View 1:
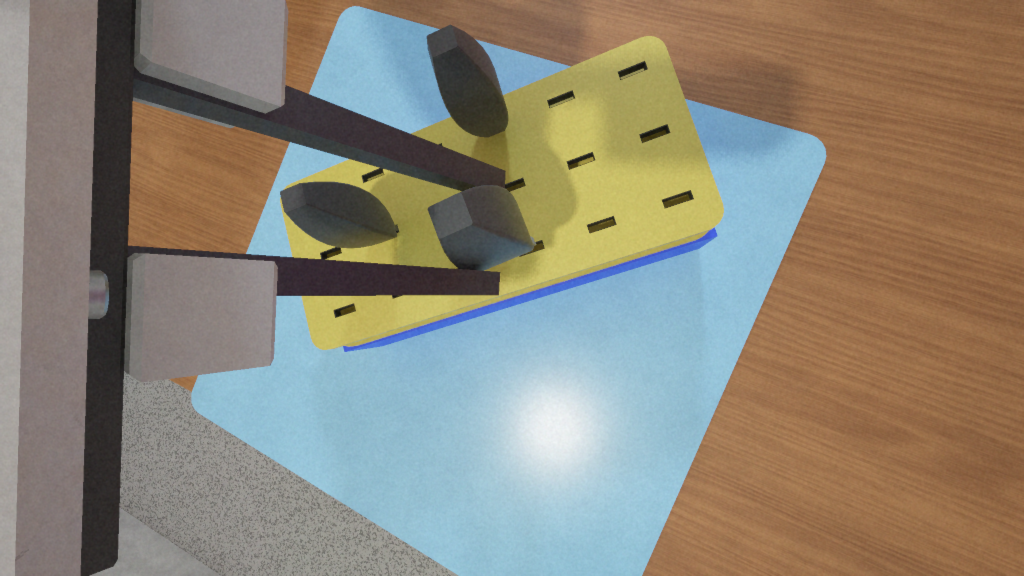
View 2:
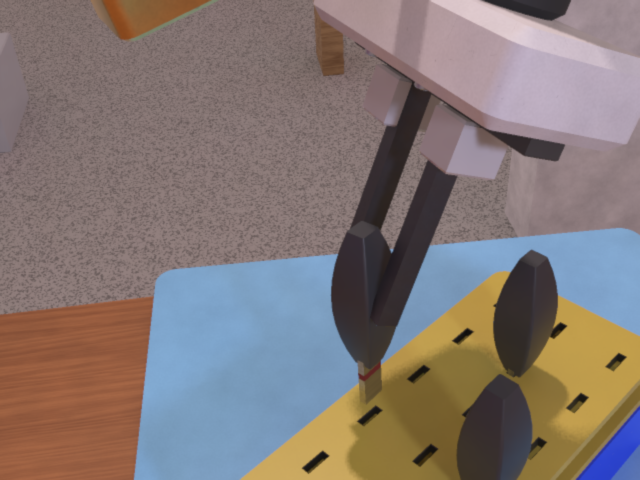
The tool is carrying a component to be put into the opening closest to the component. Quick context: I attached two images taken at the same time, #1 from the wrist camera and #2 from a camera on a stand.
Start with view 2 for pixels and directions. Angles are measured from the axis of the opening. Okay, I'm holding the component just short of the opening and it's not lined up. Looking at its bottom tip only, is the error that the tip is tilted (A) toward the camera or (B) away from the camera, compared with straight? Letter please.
A
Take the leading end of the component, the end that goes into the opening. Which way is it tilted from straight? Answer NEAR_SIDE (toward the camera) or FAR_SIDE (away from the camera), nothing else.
NEAR_SIDE
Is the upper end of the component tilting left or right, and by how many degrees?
Left, 2 degrees
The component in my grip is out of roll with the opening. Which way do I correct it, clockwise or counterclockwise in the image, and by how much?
Clockwise, by 4°.
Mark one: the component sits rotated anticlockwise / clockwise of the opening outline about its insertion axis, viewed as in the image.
anticlockwise
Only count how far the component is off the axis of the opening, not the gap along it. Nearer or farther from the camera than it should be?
farther
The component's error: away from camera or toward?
Away from the camera.
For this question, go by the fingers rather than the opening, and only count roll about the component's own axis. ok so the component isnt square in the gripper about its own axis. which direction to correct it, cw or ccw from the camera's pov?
cw
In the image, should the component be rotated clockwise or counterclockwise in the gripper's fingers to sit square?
clockwise
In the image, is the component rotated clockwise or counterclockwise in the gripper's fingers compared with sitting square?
counterclockwise
